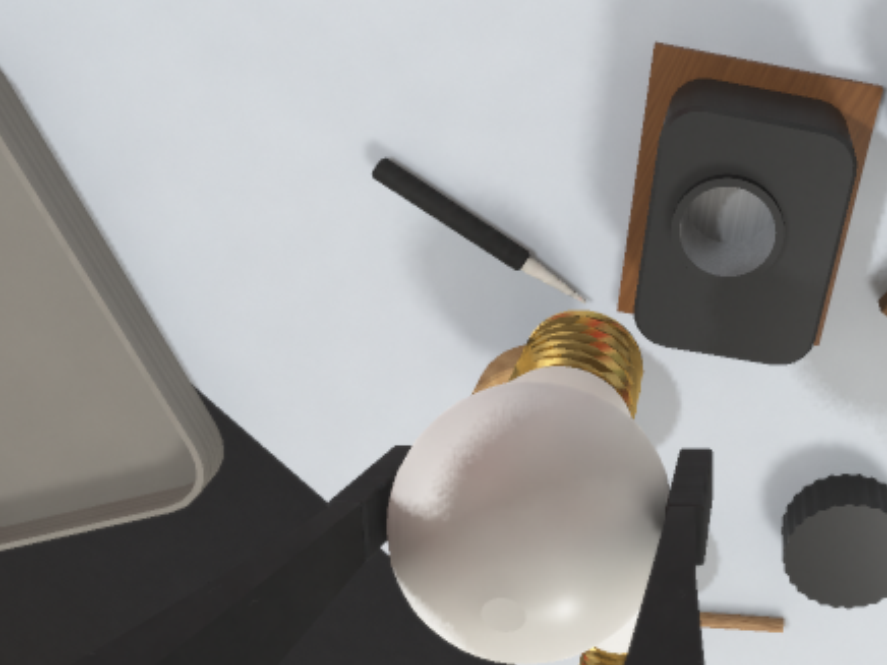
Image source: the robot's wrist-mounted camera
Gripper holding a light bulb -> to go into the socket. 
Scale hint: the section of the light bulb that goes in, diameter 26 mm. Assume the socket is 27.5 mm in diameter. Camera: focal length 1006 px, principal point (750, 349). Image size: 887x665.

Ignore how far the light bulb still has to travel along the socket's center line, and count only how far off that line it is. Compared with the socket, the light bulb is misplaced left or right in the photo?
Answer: Left

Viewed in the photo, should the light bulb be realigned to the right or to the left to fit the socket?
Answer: Right

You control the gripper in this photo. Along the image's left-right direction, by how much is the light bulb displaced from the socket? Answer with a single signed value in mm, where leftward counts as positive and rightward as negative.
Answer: +28.3 mm
